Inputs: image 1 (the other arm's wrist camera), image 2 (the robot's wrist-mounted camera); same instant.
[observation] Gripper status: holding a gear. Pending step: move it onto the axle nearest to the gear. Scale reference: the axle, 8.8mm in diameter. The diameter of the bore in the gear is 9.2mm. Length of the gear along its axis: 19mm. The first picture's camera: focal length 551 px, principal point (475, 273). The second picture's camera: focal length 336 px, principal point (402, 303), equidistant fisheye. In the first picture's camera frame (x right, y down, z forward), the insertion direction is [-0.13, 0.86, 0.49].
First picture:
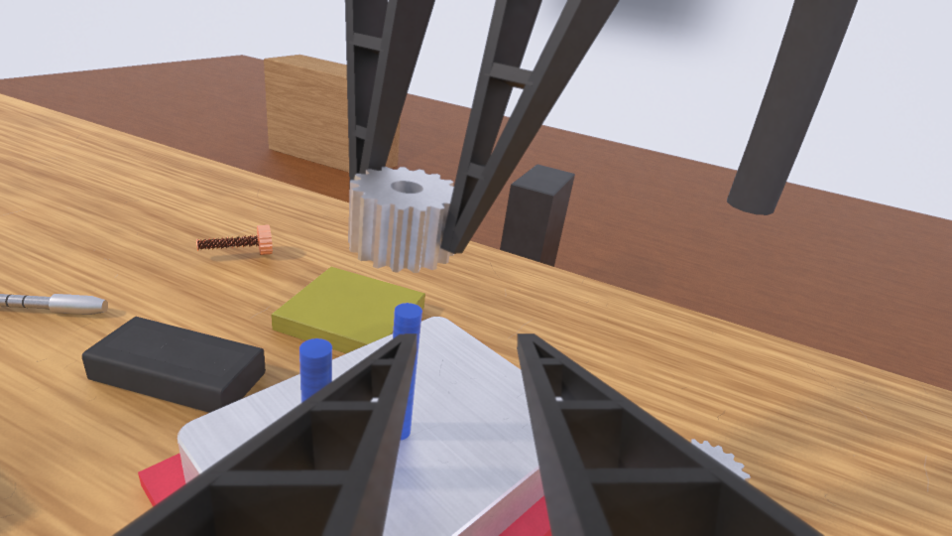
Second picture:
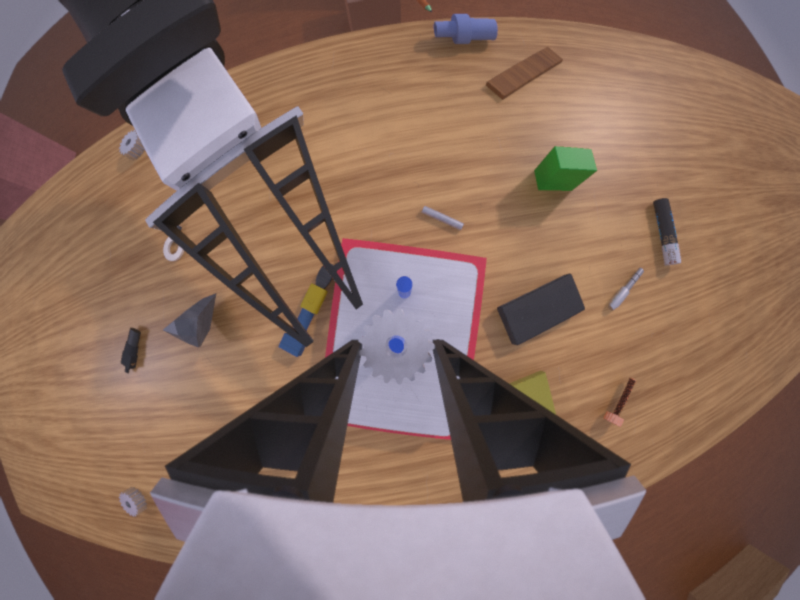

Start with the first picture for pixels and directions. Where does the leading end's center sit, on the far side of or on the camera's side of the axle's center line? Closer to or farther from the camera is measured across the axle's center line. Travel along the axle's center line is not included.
camera's side
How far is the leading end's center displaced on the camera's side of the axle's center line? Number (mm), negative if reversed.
1.3
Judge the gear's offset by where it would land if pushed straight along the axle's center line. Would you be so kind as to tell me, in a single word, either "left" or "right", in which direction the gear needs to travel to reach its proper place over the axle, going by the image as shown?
right
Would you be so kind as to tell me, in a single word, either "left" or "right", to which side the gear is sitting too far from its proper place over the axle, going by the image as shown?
left
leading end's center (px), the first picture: (401, 245)
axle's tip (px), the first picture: (408, 310)
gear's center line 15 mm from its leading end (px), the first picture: (405, 199)
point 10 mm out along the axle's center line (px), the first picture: (410, 283)
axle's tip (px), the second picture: (395, 346)
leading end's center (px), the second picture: (398, 343)
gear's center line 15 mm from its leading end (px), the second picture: (396, 346)
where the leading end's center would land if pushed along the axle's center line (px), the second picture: (399, 340)
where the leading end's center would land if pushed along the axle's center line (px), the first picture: (397, 312)
